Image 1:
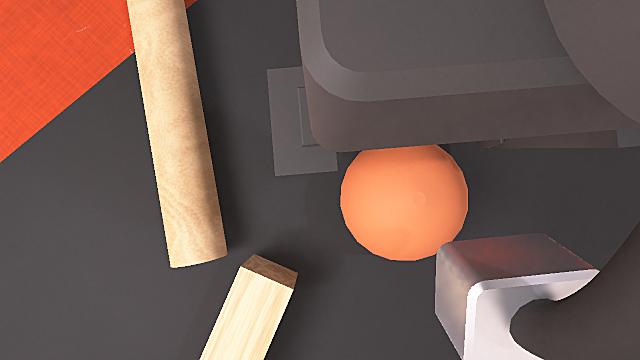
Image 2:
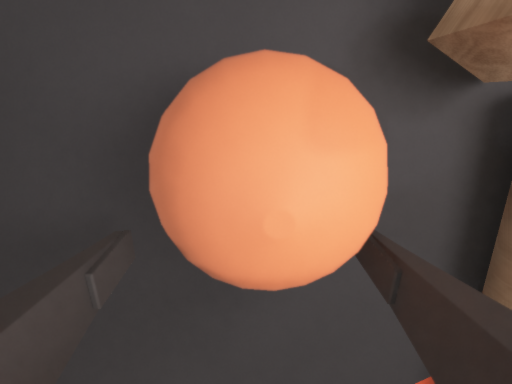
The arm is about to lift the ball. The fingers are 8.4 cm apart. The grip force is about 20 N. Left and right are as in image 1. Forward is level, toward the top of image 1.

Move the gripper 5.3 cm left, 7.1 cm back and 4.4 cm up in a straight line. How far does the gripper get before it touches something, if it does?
About 2.7 cm
